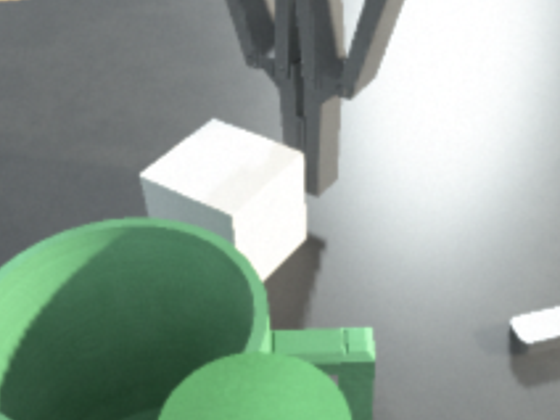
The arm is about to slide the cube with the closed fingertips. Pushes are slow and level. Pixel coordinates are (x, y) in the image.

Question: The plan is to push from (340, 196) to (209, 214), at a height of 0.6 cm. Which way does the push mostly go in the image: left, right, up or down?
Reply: left

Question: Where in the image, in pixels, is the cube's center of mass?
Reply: (227, 208)

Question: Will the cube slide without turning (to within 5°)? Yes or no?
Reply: No
